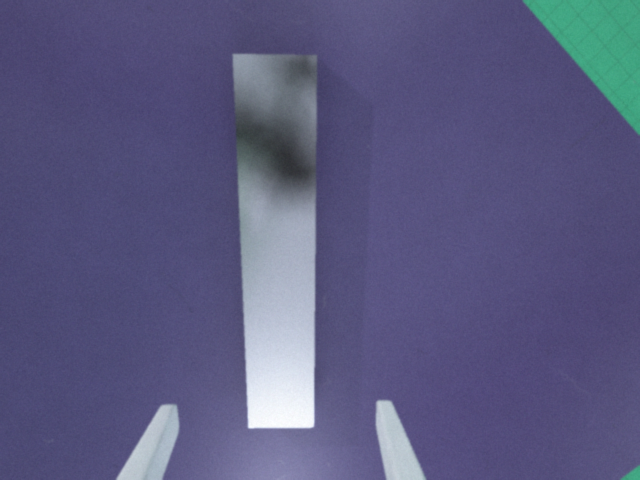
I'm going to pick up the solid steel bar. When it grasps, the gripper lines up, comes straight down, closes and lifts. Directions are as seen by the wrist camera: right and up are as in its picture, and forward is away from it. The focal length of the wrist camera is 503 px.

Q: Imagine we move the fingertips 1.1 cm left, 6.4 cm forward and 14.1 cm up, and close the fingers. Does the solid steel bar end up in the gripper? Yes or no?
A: No

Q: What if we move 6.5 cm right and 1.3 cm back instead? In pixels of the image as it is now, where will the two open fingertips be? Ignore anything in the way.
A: [391, 432] and [604, 428]

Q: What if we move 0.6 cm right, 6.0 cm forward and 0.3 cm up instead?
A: [232, 361] and [375, 359]

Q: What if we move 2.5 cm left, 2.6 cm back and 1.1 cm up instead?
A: [55, 409] and [293, 405]
